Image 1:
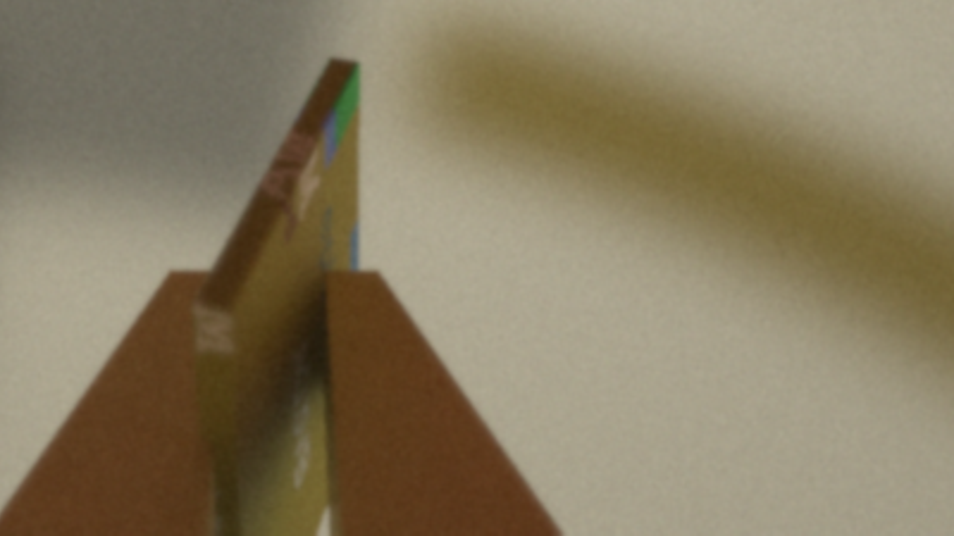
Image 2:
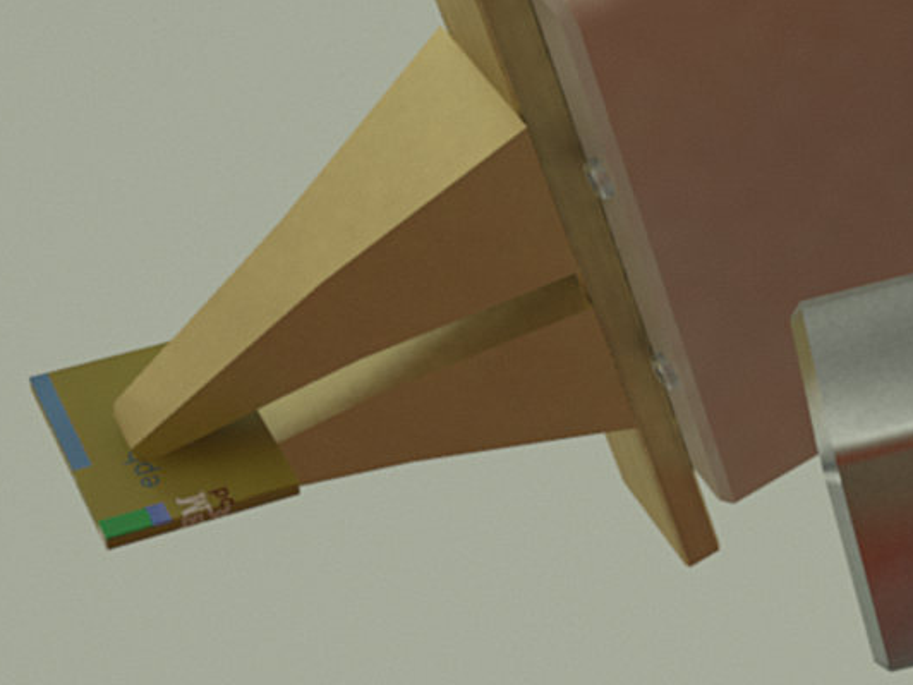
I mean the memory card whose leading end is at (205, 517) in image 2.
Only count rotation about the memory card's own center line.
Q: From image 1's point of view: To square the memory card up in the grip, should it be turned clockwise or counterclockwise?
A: counterclockwise
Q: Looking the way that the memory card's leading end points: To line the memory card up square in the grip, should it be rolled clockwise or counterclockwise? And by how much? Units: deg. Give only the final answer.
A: clockwise, 19.2°
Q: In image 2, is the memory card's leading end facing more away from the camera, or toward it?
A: toward
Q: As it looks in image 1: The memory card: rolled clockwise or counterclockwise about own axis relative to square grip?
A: clockwise
